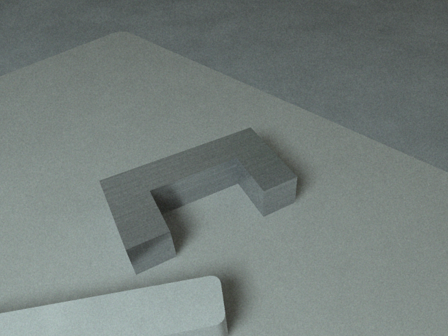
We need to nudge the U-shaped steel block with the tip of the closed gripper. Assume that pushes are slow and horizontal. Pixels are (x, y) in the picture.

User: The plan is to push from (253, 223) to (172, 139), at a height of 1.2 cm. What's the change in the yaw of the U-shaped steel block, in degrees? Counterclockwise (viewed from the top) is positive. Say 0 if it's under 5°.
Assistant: 32
